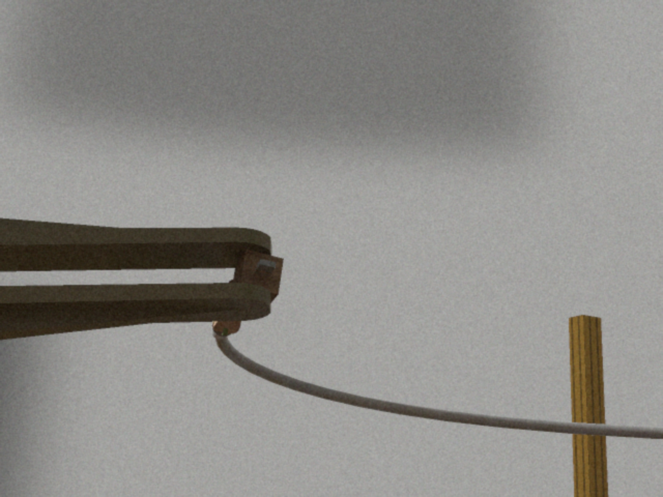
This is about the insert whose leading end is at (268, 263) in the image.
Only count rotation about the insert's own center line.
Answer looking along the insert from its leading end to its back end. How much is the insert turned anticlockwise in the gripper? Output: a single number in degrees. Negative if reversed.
-7
